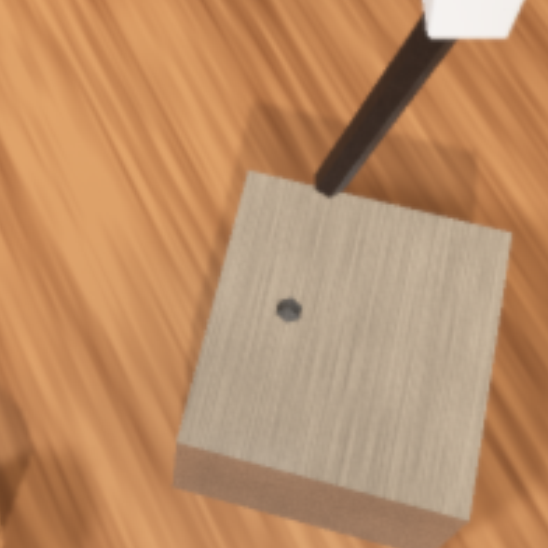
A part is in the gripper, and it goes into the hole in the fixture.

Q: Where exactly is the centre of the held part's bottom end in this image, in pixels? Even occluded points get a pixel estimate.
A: (328, 183)
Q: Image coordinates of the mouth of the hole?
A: (289, 310)
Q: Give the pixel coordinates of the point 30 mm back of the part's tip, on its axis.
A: (407, 72)
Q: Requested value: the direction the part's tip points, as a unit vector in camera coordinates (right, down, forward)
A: [-0.11, 0.36, 0.93]
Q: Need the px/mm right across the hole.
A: 5.9
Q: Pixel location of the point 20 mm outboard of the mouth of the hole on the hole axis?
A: (302, 262)
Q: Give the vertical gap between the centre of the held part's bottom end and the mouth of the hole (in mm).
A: 62 mm
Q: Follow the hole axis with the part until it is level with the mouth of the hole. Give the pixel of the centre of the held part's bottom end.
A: (278, 353)
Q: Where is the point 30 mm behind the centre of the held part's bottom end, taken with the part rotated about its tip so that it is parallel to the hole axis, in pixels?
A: (368, 46)
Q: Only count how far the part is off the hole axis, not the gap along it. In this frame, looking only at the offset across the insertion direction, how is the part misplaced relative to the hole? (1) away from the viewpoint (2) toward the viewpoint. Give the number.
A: 2
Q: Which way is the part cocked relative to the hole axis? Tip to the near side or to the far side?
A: Far side
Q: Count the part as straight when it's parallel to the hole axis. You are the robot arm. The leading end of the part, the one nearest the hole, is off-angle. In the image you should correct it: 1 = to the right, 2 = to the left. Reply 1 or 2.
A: 1
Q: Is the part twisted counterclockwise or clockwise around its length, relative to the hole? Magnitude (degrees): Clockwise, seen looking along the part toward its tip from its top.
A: Unclear from this view: somewhere between 3° clockwise and 28° counterclockwise. A closer look or another angle would help.
